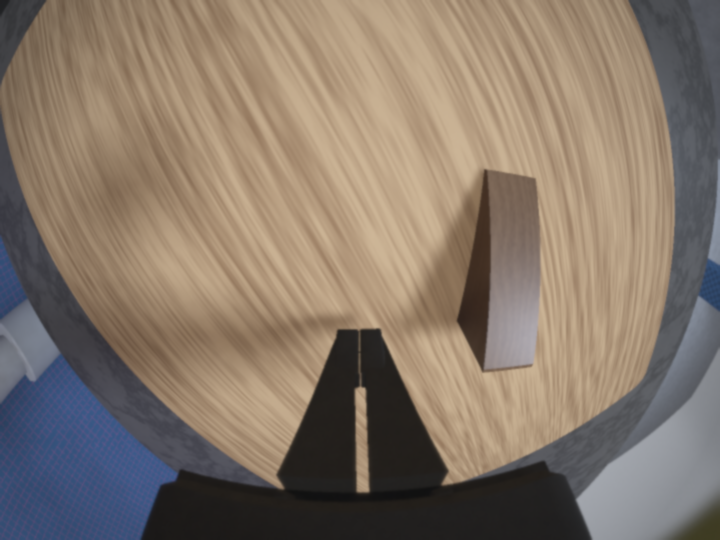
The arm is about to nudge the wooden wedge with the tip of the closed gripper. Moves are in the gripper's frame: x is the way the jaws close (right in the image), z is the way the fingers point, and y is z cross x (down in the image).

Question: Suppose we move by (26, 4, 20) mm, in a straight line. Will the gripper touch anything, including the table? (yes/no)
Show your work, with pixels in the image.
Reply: Path of the gripper's tip: (359, 335) to (408, 315)
Height above the table: 14 mm to -7 mm
After 22 mm, a finger hits the table at (413, 314).
Answer: yes
